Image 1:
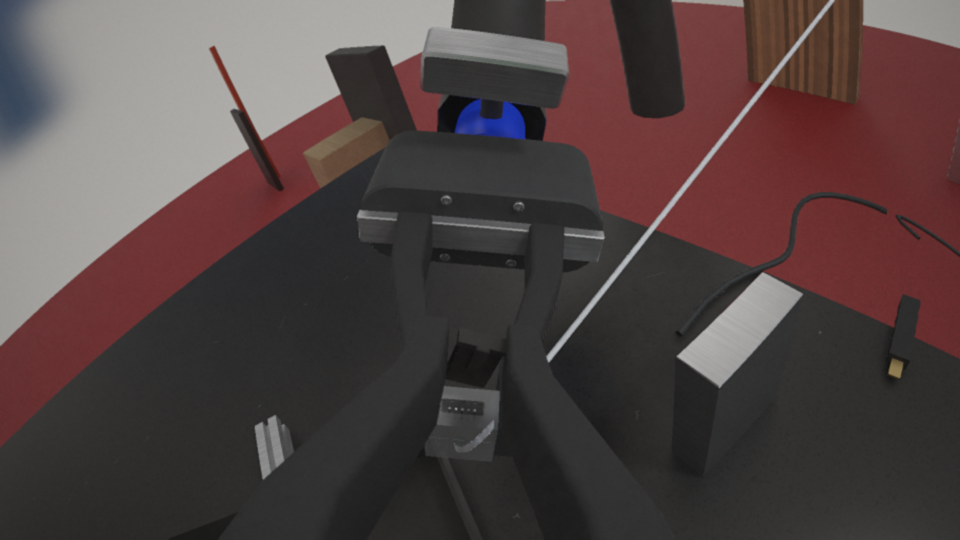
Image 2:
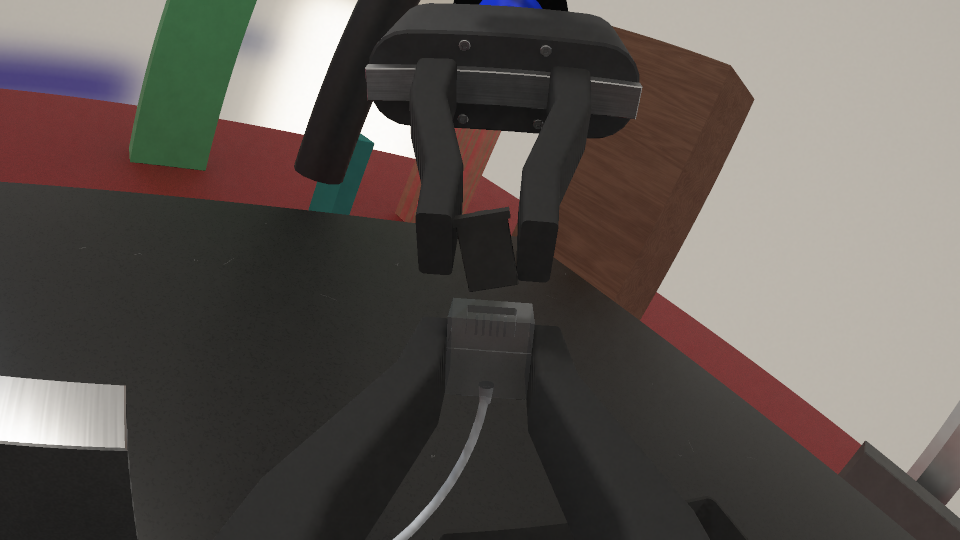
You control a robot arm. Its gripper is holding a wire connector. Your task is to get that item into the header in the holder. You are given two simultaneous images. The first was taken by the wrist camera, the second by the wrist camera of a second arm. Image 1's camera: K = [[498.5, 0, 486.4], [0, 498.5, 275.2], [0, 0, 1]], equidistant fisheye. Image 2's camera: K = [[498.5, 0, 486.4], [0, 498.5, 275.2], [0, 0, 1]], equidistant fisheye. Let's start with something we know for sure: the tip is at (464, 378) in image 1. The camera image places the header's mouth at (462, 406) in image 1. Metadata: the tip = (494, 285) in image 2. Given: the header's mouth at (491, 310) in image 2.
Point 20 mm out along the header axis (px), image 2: (497, 239)
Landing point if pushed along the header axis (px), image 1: (463, 393)
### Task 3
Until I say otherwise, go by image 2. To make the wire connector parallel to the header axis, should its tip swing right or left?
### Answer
Left
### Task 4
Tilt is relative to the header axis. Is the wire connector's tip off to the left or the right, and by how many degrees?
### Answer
The right, 14°
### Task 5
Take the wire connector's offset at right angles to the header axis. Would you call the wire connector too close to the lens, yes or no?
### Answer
Yes
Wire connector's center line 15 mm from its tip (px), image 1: (479, 350)
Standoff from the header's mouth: 9 mm
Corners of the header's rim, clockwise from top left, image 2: (467, 304), (516, 308), (516, 315), (466, 311)
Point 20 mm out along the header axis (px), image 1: (464, 370)
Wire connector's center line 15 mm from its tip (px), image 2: (483, 230)
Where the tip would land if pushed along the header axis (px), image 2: (491, 317)
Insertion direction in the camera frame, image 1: [-0.07, 0.72, 0.69]
